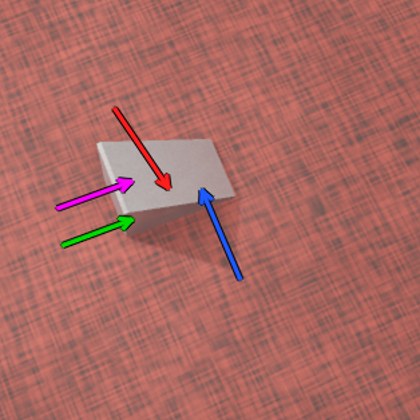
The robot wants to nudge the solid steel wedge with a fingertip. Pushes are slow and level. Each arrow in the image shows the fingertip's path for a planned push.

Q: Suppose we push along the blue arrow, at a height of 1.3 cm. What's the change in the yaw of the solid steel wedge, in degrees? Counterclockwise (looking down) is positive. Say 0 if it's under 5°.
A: 23

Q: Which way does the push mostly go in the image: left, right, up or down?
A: up

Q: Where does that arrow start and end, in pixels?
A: From [239, 278] to [202, 191]
